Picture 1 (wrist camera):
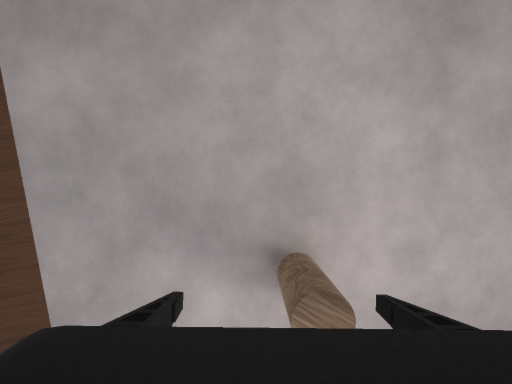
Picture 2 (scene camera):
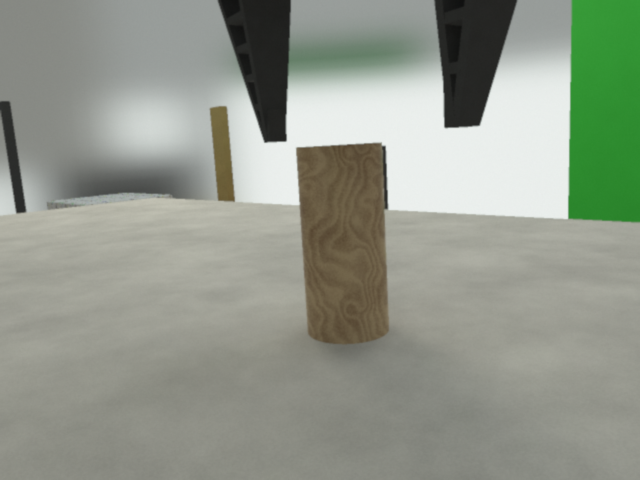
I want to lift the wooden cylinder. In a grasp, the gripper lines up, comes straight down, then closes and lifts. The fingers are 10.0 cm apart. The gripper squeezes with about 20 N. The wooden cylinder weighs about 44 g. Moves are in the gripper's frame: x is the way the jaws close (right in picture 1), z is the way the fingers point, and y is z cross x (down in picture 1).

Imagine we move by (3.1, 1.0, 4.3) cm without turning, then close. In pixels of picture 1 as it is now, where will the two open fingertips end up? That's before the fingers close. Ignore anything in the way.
(244, 287) and (389, 289)

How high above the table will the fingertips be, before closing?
3.8 cm

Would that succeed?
Yes.

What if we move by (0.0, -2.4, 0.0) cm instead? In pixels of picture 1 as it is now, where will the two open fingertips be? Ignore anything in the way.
(184, 253) and (377, 256)

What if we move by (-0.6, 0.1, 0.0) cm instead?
(172, 301) and (364, 303)
